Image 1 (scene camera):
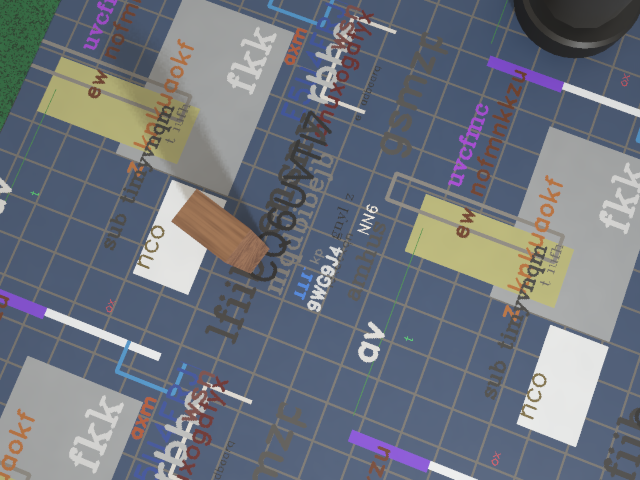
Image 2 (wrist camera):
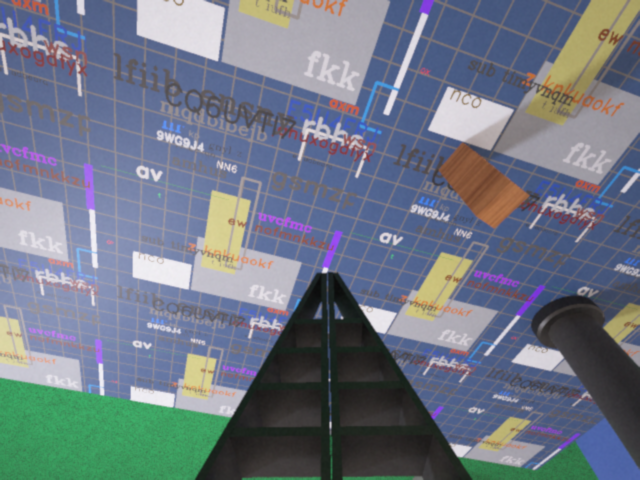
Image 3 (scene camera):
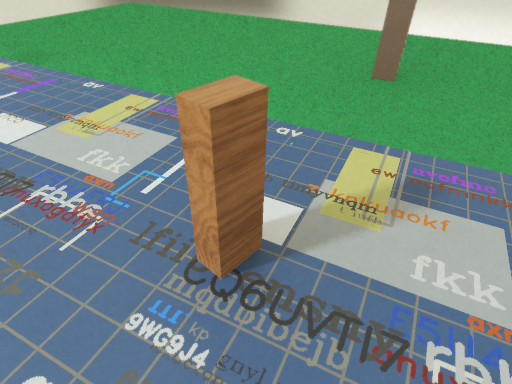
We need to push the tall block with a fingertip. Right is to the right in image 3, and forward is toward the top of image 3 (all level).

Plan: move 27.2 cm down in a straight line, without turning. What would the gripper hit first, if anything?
Nothing
